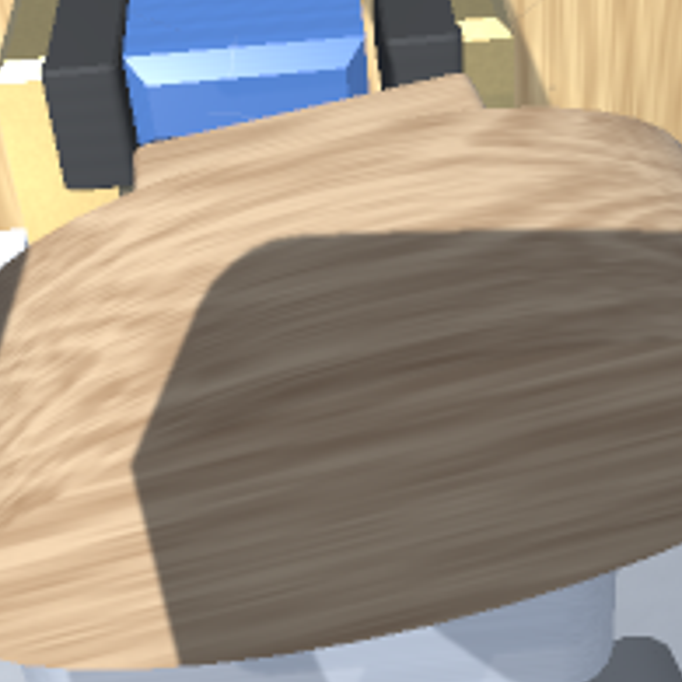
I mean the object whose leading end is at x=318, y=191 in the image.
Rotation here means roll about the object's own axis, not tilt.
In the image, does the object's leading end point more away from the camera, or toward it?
away
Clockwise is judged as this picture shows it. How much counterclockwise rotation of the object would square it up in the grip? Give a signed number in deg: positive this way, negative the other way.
-11
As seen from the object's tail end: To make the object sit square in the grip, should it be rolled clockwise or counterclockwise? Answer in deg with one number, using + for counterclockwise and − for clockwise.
-11
